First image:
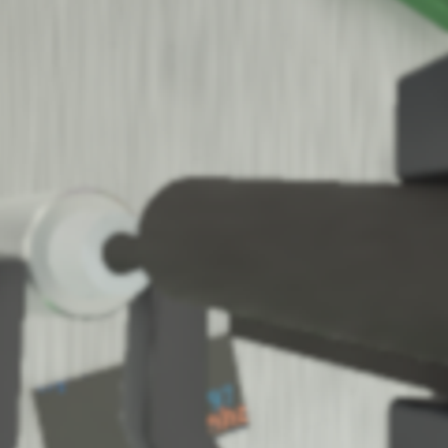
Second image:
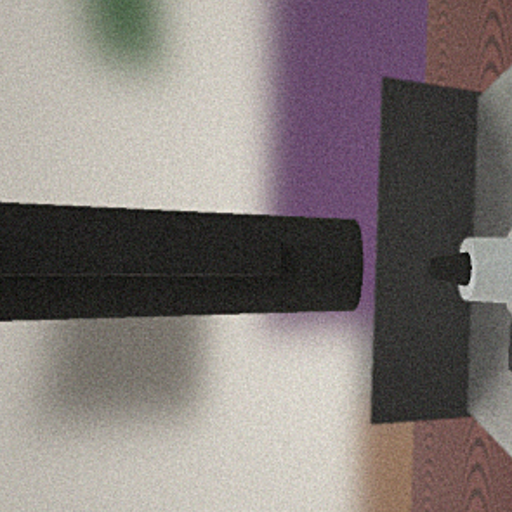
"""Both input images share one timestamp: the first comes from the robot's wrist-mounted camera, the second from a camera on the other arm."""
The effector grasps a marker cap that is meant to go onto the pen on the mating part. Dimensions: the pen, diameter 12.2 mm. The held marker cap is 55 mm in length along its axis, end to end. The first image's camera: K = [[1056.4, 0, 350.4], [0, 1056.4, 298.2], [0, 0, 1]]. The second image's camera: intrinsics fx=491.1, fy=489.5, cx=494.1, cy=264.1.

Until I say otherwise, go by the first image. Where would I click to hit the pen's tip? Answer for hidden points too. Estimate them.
(144, 253)
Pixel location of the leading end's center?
(193, 239)
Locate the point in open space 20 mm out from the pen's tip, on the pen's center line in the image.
(226, 251)
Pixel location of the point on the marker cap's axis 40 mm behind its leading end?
(408, 268)
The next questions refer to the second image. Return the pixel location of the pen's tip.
(429, 268)
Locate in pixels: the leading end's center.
(355, 264)
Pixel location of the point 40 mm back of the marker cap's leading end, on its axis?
(39, 262)
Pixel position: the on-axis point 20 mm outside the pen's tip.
(303, 264)
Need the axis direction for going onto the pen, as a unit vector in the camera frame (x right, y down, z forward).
[0.94, 0.03, 0.35]
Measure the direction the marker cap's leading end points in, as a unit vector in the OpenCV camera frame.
[0.90, 0.01, 0.43]
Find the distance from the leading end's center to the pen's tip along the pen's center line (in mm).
12.1 mm
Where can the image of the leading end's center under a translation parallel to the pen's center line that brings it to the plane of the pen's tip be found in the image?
(427, 267)
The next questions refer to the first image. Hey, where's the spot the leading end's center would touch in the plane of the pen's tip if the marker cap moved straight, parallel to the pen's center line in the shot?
(146, 241)
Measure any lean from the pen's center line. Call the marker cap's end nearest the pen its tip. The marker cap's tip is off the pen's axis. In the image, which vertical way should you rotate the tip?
Down
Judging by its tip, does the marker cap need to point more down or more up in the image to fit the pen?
down
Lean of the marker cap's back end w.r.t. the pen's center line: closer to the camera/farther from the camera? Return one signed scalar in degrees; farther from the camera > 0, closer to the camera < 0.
-1
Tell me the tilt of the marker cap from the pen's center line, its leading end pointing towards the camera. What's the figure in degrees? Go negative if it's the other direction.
-1
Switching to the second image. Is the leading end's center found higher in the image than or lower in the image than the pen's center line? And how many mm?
higher, 0.2 mm
